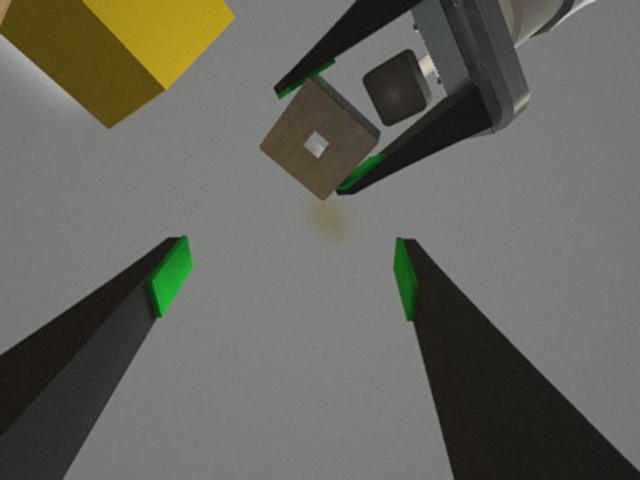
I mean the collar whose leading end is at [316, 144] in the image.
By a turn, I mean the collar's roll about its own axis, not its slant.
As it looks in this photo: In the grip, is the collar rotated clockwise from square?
No
